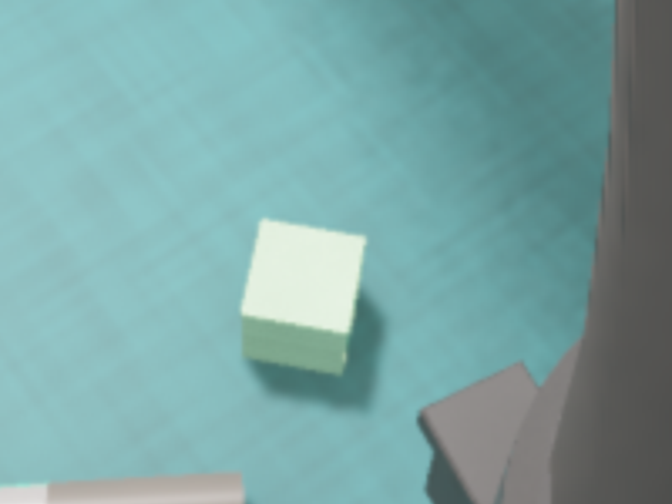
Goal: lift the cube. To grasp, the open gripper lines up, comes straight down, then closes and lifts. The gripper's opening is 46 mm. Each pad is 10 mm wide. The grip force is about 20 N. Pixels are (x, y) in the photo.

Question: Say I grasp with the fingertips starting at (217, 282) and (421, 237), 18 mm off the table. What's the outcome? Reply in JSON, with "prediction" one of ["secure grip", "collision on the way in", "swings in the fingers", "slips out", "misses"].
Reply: {"prediction": "secure grip"}
